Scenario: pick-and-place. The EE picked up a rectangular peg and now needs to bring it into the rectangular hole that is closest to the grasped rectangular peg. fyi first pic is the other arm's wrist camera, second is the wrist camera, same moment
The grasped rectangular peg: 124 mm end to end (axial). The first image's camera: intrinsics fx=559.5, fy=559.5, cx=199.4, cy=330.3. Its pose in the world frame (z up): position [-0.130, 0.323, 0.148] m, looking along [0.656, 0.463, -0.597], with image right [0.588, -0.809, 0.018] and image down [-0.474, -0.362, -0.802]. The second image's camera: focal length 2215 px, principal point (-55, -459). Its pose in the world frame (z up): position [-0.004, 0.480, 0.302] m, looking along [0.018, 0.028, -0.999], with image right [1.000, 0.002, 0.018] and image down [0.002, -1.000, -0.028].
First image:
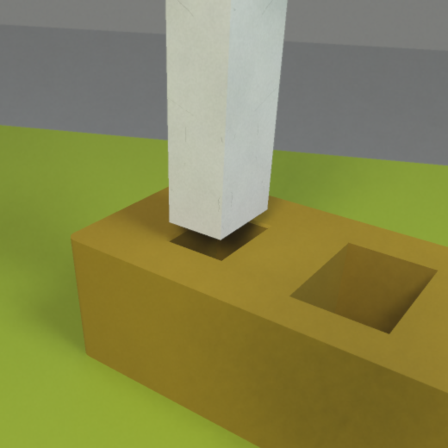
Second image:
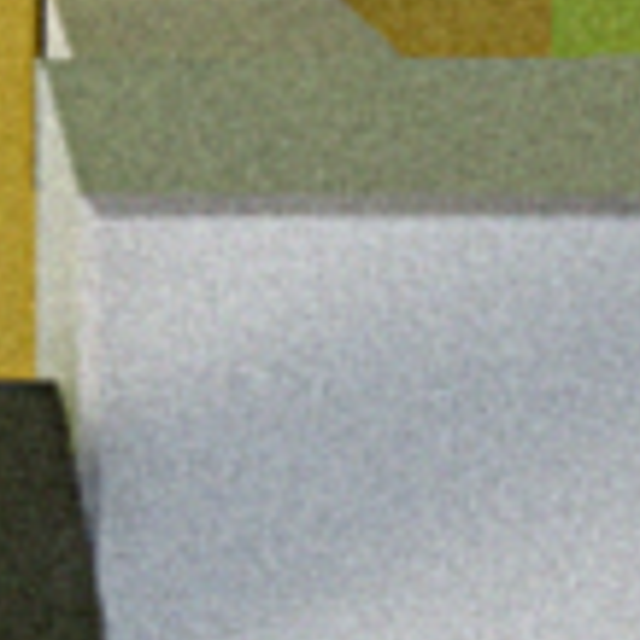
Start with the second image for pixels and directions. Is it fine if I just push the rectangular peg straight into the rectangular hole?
Yes. It's lined up and straight, so slide it straight in.
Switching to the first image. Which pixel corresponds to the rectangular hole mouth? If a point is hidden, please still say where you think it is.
(219, 232)
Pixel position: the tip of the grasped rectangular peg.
(219, 215)
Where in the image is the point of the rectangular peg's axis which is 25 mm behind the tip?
(222, 146)
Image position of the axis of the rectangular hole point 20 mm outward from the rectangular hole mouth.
(221, 180)
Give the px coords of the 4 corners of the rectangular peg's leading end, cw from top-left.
(169, 222), (218, 194), (267, 209), (220, 239)
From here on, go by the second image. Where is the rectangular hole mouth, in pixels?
(183, 79)
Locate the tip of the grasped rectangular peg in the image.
(190, 91)
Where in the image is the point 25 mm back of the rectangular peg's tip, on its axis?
(222, 148)
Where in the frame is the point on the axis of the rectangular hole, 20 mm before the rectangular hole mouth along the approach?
(208, 121)
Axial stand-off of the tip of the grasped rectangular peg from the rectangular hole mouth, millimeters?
6.8 mm
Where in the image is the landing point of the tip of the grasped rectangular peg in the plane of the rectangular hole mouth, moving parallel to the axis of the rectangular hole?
(182, 78)
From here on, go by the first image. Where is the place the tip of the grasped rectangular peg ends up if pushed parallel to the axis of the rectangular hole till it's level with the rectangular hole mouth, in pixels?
(218, 232)
